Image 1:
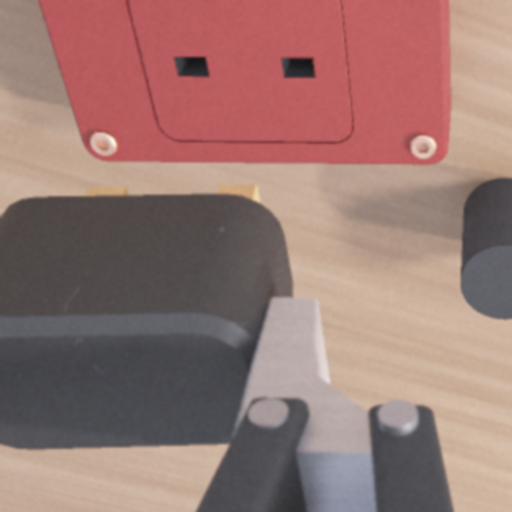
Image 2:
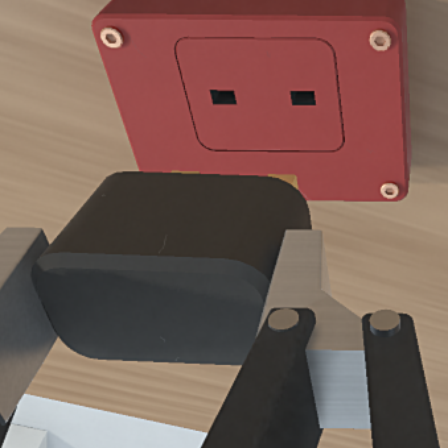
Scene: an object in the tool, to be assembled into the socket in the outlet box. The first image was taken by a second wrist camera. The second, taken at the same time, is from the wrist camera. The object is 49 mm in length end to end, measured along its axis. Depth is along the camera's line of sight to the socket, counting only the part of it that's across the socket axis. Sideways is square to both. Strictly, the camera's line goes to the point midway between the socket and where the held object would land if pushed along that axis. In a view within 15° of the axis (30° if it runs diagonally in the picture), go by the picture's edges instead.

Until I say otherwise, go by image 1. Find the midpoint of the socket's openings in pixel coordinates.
[245, 67]

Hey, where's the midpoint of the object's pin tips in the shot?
[176, 193]

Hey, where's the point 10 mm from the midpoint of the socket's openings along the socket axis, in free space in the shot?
[235, 88]

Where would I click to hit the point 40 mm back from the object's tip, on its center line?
[121, 352]

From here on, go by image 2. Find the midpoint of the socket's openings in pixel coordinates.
[263, 97]

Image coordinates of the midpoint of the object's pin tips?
[236, 179]

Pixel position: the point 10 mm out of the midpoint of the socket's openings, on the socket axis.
[255, 115]

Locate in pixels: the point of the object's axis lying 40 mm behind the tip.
[174, 289]

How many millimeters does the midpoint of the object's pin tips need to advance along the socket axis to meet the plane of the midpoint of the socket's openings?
45.4 mm

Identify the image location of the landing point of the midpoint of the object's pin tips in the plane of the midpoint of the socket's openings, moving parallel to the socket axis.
[273, 88]

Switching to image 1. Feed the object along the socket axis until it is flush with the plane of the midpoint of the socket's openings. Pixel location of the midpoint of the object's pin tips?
[231, 80]

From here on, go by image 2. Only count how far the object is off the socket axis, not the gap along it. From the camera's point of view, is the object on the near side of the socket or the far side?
The near side.

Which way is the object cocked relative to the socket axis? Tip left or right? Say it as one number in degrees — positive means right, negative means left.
+4

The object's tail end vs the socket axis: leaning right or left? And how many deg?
Left, 4 degrees

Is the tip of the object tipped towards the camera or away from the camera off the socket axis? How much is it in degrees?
Away, 1 degree
